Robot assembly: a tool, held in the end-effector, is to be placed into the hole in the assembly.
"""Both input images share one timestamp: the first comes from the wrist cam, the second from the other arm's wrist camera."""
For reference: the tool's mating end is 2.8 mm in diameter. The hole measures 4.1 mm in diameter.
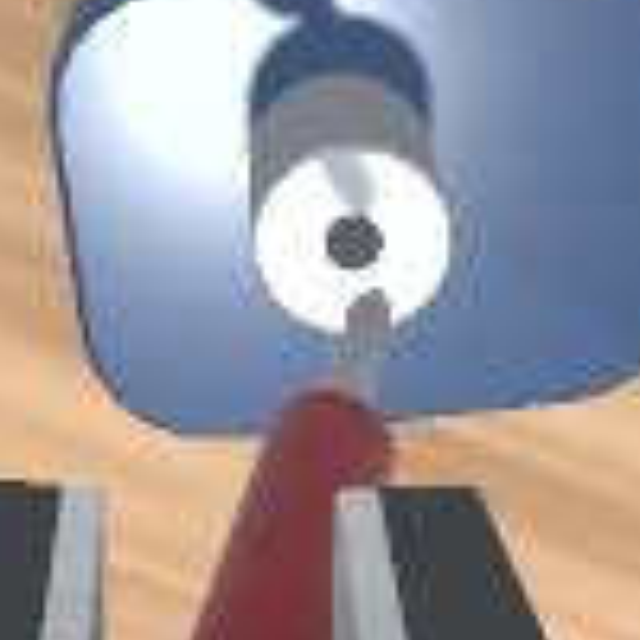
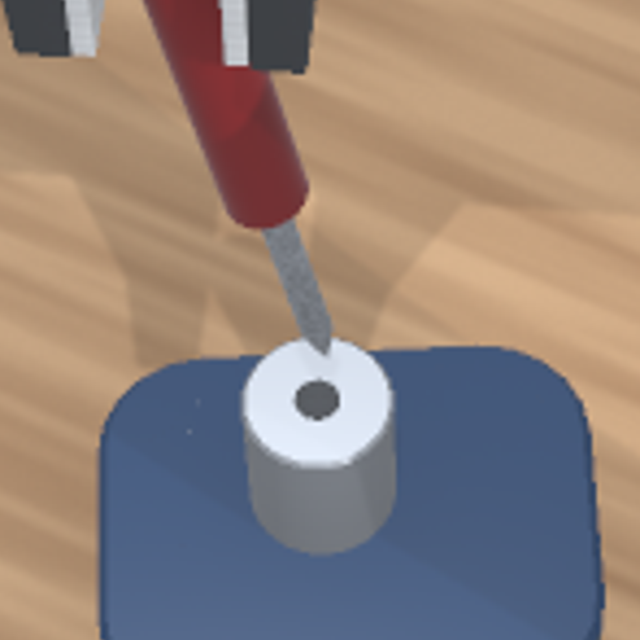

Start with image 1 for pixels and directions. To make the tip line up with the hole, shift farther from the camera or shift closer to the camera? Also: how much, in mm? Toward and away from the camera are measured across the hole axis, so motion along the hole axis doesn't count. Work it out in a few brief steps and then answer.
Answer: Image 1: tip at (377, 288), hole at (353, 242)
Image 2: tip at (326, 355), hole at (317, 400)
Let g be the gap along the axis, d the offset away from image 1's camera, and s the offset to the right in image 1
s ≈ 1.0 mm
In image 1 it looks 3.0 mm out along the axis: 0.37 g + 0.93 d - 0.01 s = 3.0
In image 2 it looks 3.7 mm out along the axis: 0.51 g - 0.86 d + 0.03 s = 3.7
Solving: g = 7.6 mm, d = 0.2 mm
=> closer, 0.2 mm
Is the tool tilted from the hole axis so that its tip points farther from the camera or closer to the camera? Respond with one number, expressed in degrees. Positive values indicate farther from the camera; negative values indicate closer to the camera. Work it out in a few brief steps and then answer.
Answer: Tip at (377, 288)
30 mm back along its center line: (313, 509)
If it were straight, that would be at (422, 527)
The difference has a component of 29.7 px closer to the camera
At about 18.22 px/mm, that's 29.7 / 18.22 = 1.6 mm
Its tail end leans asin(1.6 / 30) = 3° that way, so its tip points farther from the camera
=> 3
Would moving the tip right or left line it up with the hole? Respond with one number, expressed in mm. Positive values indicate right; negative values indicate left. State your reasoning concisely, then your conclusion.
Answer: Tip at (377, 288), hole at (353, 242)
Gap along the axis ≈ 7.6 mm
Pushed straight in, it lands at (368, 242)
Its miss has a component of 15.4 px right
Scale that way ≈ 15.08 px/mm
Offset = 15.4 / 15.08 = 1.0 mm
=> -1.0
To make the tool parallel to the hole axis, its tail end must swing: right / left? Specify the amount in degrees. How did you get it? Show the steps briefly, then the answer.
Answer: Tip at (377, 288)
30 mm back along its center line: (313, 509)
If it were straight, that would be at (422, 527)
The difference has a component of 104.3 px left
At about 20.28 px/mm, that's 104.3 / 20.28 = 5.1 mm
Its tail end leans asin(5.1 / 30) = 10° that way, so its tip points right
=> right, 10 deg
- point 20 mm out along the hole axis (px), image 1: (375, 372)
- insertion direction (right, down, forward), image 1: [0.02, -0.27, 0.96]
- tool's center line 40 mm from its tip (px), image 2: (217, 63)
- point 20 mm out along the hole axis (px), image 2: (309, 275)
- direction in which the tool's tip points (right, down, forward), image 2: [0.21, 0.48, 0.85]
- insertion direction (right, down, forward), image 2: [0.03, 0.45, 0.89]
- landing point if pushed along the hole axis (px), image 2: (329, 400)
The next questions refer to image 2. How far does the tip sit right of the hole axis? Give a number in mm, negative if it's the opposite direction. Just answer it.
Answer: 1.0
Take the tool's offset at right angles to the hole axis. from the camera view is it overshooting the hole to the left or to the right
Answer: to the right
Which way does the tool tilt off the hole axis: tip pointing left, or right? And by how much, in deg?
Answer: right, 10 deg
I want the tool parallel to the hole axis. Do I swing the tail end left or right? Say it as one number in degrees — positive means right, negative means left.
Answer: 10
